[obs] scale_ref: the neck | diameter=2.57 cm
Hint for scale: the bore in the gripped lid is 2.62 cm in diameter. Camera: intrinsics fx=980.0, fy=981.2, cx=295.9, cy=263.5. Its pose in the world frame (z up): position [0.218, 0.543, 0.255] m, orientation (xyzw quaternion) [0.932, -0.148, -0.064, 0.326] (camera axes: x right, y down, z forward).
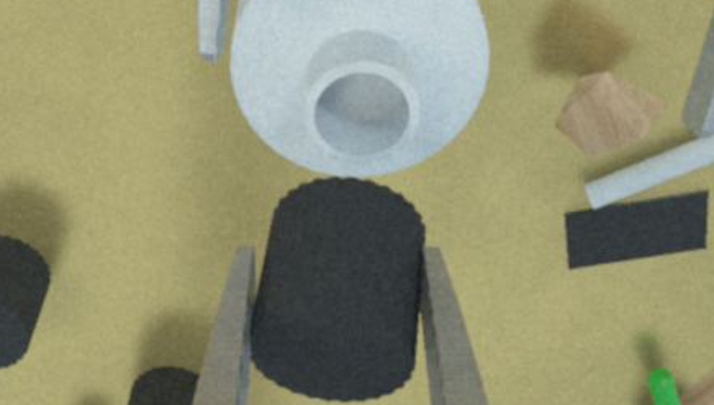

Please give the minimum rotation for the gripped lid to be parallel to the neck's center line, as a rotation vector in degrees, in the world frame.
[-11, 11, 0]

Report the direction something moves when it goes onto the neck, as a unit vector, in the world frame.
[0.00, 0.00, -1.00]
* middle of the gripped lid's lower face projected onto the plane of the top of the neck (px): (346, 154)

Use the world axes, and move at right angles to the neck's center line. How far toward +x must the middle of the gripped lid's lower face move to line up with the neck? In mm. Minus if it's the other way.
6.1

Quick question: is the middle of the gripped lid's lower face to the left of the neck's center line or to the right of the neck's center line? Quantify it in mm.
3.8 mm left
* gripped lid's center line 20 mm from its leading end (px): (337, 308)

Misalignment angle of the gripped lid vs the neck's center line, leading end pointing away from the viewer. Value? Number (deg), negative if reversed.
-13
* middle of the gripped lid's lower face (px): (348, 229)
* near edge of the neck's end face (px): (359, 64)

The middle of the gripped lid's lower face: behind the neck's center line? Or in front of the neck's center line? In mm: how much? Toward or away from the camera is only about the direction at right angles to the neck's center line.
9.8 mm behind
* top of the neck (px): (361, 115)

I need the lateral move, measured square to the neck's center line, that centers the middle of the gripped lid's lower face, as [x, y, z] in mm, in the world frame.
[6.1, 8.6, 0.0]

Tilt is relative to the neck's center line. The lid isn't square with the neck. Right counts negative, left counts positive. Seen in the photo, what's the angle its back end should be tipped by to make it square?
-8°
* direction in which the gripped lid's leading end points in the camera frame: [0.14, -0.78, 0.60]
